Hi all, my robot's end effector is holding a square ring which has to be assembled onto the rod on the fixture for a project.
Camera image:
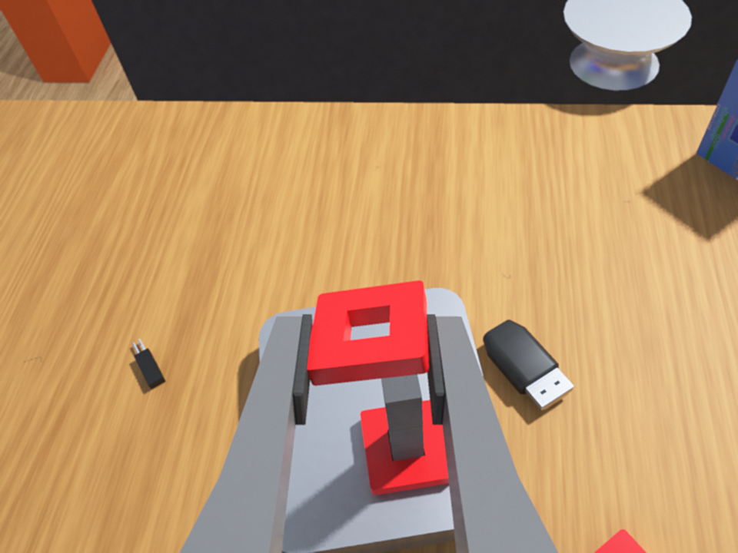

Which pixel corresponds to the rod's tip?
(400, 383)

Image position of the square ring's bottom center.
(372, 339)

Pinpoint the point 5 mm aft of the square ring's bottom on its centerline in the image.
(367, 323)

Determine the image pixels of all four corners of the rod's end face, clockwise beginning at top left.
(379, 370), (415, 364), (422, 397), (385, 403)

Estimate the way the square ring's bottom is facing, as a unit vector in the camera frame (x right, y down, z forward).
[0.21, 0.78, 0.59]

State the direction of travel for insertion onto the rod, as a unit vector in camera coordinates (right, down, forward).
[0.08, 0.58, 0.81]

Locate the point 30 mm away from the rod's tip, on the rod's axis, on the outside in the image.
(395, 324)

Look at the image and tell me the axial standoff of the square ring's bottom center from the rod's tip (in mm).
24.6

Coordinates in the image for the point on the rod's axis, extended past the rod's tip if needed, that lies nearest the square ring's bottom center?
(396, 336)

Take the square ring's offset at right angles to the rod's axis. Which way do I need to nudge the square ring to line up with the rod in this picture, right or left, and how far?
Right, 5.7 mm

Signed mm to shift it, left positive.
-5.7 mm

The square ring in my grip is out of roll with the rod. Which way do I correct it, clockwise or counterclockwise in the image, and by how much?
Counterclockwise, by 8°.

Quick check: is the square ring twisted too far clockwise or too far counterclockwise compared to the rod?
clockwise

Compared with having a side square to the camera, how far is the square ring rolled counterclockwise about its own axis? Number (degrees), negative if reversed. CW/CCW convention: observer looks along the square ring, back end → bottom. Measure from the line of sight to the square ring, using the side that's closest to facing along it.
-13

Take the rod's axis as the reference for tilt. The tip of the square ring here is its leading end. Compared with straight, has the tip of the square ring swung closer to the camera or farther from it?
closer

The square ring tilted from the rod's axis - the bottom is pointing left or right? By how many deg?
6° right

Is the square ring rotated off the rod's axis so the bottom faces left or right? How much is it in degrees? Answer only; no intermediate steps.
6° right
